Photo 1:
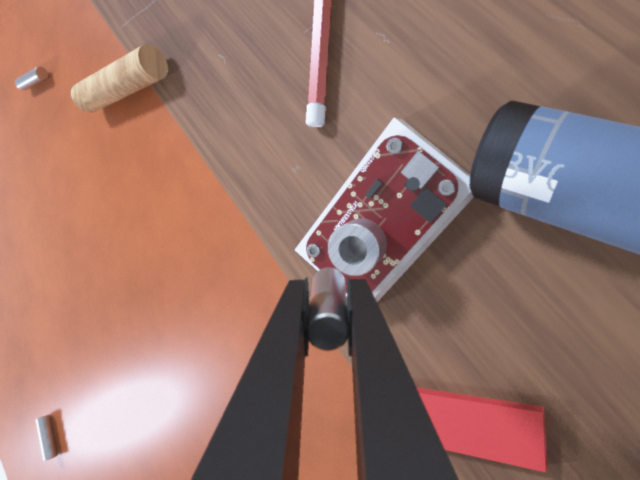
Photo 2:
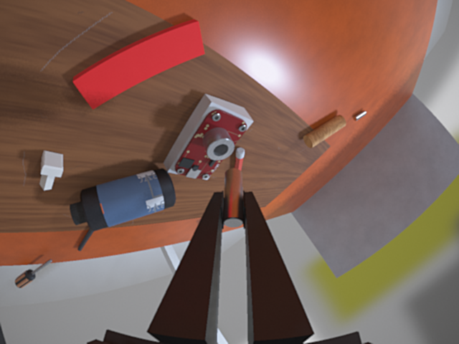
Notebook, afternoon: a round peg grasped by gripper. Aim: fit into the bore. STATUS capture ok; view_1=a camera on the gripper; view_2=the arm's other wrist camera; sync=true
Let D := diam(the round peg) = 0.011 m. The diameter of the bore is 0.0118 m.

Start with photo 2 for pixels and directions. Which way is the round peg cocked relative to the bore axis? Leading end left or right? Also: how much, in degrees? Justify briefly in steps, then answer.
Leading end at [233, 173]
30 mm back along its center line: [233, 213]
If it were straight, that would be at [251, 212]
The difference has a component of 16.9 px left
At about 1.81 px/mm, that's 16.9 / 1.81 = 9.3 mm
Its tail end leans asin(9.3 / 30) = 18° that way, so its leading end points right
Final answer: 18° right
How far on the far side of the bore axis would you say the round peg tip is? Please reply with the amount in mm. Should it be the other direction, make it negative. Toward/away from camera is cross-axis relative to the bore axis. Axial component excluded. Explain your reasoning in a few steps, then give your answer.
Photo 2: leading end at [233, 173], bore at [220, 150]
Photo 1: leading end at [328, 282], bore at [352, 250]
Let g be the gap along the axis, d the offset away from photo 2's camera, and s the offset to the right in photo 2
s ≈ 1.1 mm
In photo 2 it looks 16.7 mm out along the axis: 0.72 g + 0.69 d = 16.7
In photo 1 it looks 3.7 mm across the axis (down is positive): -0.9 d - 0.43 s = 3.7
Solving: g = 27.6 mm, d = -4.6 mm
Final answer: -4.6
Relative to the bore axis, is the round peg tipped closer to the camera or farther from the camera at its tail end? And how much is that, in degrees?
9° closer
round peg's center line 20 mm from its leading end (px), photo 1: [328, 307]
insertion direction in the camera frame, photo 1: [0.37, -0.20, 0.91]
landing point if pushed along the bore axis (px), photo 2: [220, 145]
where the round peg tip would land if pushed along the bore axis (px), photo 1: [352, 261]
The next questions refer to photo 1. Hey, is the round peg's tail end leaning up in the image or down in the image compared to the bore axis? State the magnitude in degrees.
3° down
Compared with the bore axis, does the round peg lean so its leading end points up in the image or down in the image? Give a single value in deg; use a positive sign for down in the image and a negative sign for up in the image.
-3
